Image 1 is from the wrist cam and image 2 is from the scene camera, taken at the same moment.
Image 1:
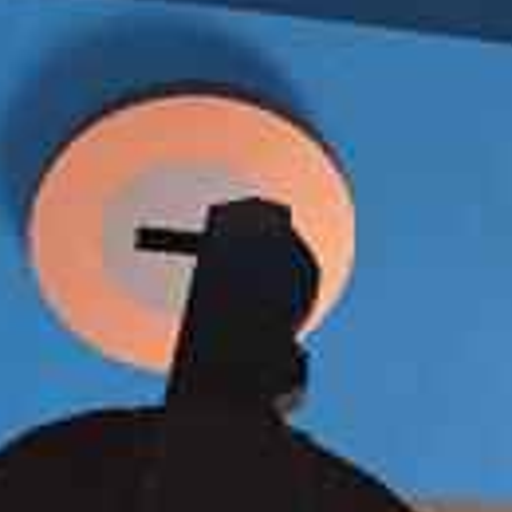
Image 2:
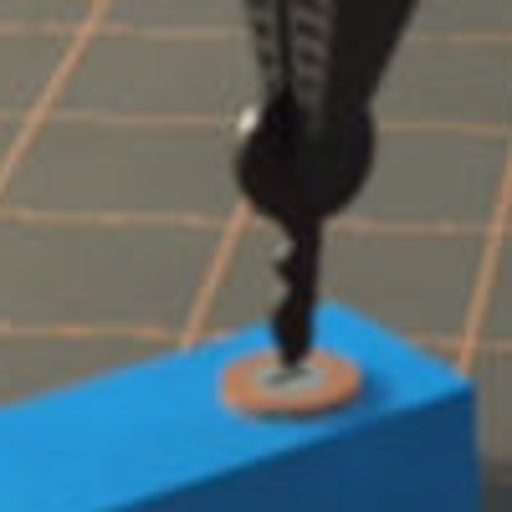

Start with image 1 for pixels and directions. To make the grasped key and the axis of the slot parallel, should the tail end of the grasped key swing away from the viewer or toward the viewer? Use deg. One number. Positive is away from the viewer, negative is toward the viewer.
2.2

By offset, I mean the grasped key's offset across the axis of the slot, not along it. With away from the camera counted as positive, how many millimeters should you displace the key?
5.9 mm

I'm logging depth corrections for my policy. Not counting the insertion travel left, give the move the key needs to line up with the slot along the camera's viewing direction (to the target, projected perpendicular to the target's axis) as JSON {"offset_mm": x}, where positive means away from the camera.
{"offset_mm": 5.9}

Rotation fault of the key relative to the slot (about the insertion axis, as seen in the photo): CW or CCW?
CW

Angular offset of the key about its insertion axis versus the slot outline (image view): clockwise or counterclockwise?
clockwise

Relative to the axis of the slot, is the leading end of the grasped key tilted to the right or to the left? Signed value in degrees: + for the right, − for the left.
7.9

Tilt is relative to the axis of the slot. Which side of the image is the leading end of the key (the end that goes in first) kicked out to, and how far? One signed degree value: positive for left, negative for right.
-7.9°
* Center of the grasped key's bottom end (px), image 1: (269, 211)
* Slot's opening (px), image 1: (192, 243)
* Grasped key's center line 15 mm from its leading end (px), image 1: (251, 322)
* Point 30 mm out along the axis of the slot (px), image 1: (202, 496)
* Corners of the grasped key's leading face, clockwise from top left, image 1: (254, 195), (289, 204), (283, 227), (248, 218)
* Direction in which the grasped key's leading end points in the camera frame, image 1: [0.03, -0.47, 0.88]
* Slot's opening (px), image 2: (288, 376)
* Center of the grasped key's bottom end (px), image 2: (287, 367)
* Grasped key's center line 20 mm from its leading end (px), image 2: (296, 263)
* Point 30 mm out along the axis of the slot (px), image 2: (281, 225)
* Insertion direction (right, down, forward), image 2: [0.01, 0.83, 0.55]
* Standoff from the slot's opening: 5.9 mm
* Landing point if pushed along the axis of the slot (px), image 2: (288, 397)
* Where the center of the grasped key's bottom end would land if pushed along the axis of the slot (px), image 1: (264, 172)
